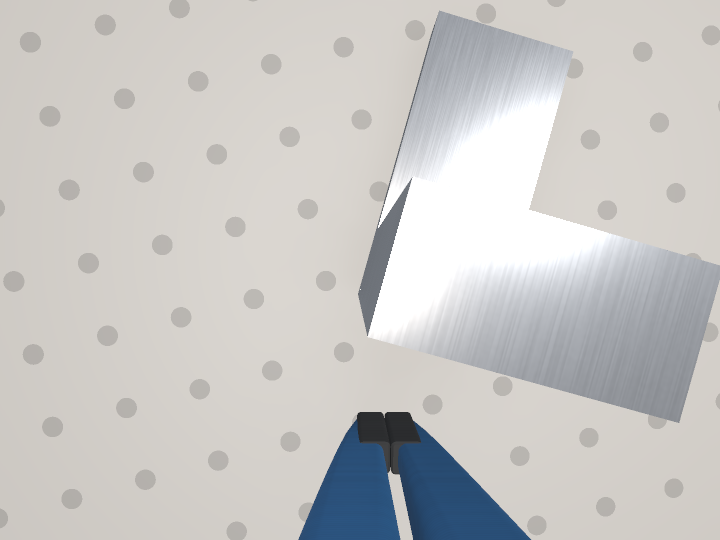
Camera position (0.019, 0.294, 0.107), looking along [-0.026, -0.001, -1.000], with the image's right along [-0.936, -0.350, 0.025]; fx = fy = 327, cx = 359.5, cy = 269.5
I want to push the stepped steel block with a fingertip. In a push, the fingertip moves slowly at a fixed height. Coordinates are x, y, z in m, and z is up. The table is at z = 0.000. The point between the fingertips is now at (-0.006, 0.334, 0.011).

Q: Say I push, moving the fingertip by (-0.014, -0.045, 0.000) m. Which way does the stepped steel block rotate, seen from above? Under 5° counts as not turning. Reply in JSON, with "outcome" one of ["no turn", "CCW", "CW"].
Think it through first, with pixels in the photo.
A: The push goes from (383, 424) to (481, 299).
In the photo, it goes mostly up.
The center of mass is at (464, 229). Projected to the push's height, it's at (450, 234).
The push's line passes right of the center of mass.
Pushing up, right of the center of mass, turns it counterclockwise.
Answer: {"outcome": "CCW"}

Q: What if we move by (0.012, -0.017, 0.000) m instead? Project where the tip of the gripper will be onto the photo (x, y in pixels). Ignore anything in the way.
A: (364, 355)
